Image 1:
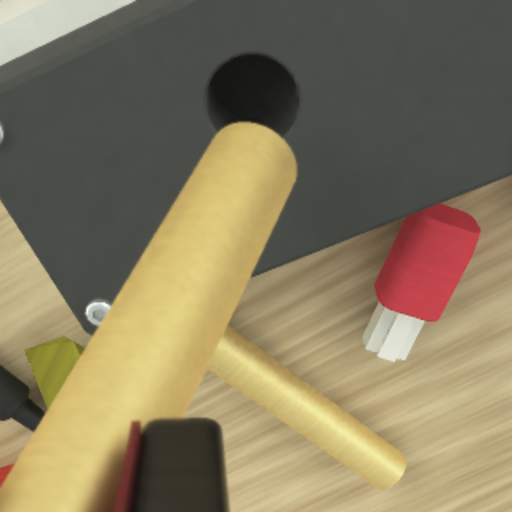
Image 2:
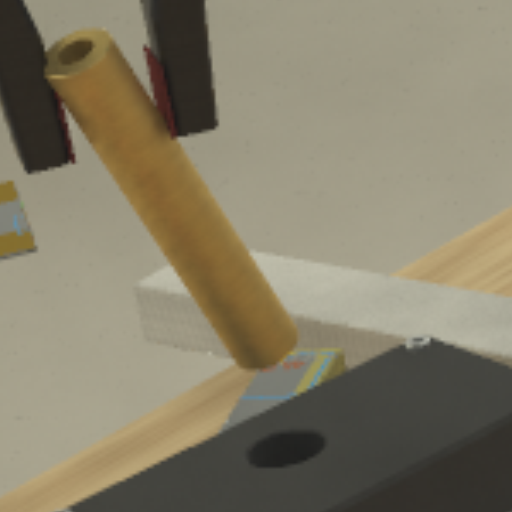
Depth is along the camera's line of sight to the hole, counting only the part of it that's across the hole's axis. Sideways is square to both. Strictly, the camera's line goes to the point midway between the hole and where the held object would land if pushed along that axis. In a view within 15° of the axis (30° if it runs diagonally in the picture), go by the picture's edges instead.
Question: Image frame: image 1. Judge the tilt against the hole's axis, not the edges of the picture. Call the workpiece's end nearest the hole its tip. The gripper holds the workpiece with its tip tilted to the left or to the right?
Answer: The tip is tilted to the right.
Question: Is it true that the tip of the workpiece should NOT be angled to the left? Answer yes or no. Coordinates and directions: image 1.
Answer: no
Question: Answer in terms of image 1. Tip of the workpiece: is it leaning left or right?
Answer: Right.
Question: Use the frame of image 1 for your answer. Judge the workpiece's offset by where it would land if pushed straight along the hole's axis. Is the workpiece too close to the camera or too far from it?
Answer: Too far
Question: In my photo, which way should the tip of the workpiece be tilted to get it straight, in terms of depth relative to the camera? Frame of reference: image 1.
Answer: Away from the camera
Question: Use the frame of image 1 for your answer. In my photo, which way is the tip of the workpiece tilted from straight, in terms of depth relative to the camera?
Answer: Toward the camera
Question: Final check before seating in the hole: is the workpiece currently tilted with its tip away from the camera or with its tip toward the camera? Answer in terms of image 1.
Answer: It is tilted with its tip 14° toward the camera.
